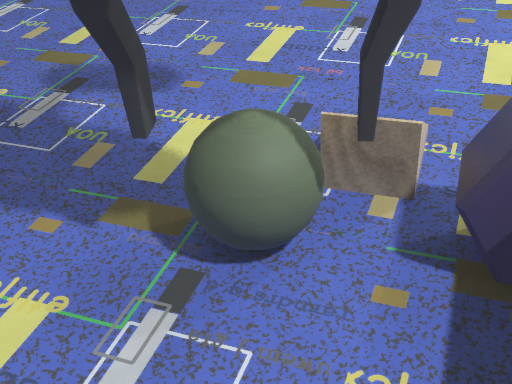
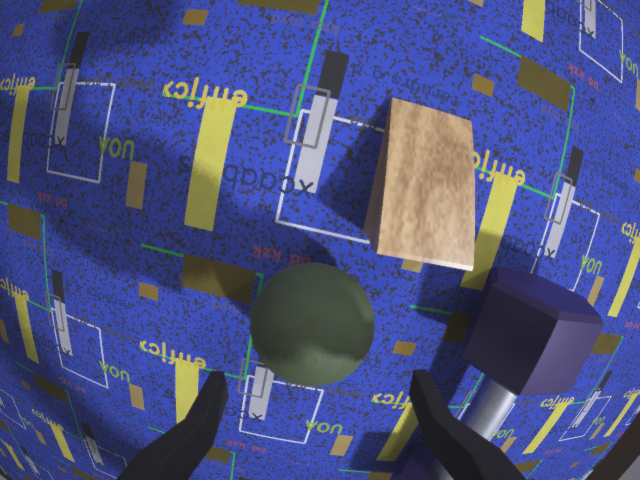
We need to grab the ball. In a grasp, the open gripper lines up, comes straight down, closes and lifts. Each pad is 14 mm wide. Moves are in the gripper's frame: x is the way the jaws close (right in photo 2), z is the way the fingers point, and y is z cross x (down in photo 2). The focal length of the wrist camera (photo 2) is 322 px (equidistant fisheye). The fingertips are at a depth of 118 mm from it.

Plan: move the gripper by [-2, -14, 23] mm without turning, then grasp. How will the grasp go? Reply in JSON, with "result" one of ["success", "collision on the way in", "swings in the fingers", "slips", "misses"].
{"result": "success"}

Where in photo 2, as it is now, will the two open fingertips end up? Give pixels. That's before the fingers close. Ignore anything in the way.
[229, 328] and [396, 327]
